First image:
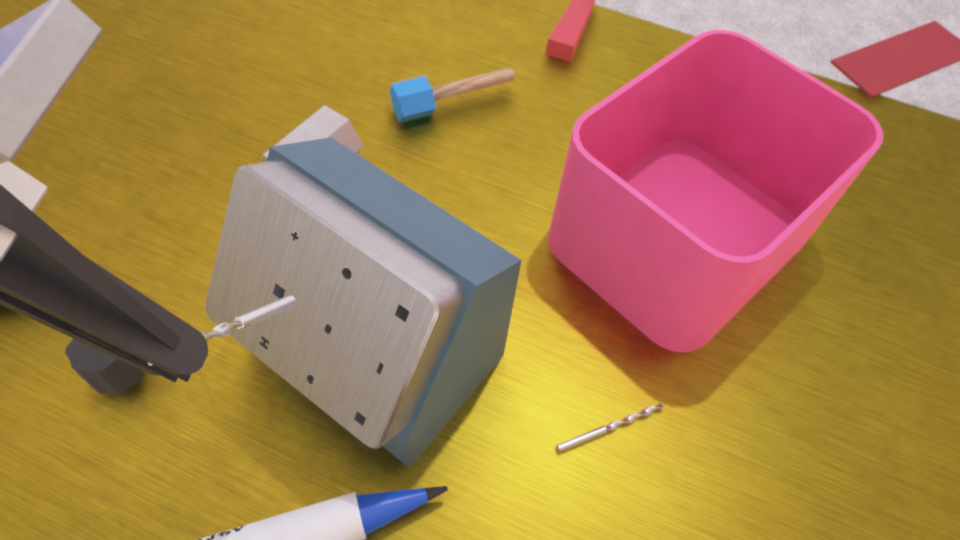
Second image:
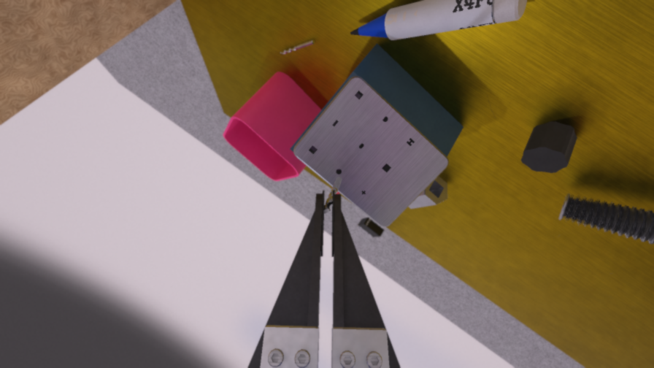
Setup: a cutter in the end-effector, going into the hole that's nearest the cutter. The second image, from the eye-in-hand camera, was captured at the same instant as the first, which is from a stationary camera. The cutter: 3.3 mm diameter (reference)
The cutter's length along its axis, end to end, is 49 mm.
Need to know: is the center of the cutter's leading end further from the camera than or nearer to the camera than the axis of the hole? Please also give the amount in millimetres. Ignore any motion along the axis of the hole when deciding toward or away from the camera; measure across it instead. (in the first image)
0 mm
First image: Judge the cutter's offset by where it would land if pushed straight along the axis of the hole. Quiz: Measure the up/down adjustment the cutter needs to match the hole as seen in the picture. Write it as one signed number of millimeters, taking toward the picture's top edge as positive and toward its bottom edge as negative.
+1 mm
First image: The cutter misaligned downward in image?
Yes
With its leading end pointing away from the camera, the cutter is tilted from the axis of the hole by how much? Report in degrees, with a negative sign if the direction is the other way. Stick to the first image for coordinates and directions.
8
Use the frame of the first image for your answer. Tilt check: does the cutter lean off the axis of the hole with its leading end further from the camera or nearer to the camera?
further
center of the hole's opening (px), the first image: (346, 273)
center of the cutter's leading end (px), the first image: (291, 300)
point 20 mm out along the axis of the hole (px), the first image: (301, 292)
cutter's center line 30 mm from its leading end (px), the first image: (214, 334)
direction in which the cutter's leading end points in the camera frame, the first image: [0.37, -0.22, 0.90]
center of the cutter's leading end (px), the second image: (339, 179)
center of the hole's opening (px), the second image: (338, 171)
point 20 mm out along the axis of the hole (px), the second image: (339, 178)
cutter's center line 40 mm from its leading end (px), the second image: (329, 203)
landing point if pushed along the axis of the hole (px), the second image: (337, 170)
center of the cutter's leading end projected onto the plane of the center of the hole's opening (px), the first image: (349, 276)
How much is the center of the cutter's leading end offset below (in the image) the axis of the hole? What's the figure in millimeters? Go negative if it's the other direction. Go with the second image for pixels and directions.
-1
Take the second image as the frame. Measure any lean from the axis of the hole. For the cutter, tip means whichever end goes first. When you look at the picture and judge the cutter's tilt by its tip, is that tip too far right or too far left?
The tip is too far right.
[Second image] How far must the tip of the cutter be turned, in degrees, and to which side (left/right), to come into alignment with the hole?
8 degrees, left
